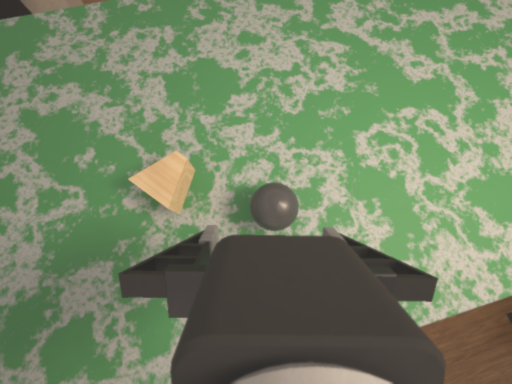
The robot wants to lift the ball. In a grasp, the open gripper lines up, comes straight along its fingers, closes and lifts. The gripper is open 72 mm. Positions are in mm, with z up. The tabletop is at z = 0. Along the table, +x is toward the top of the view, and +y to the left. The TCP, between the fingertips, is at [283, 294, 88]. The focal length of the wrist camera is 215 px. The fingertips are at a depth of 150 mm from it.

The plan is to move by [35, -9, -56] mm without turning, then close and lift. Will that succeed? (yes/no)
yes
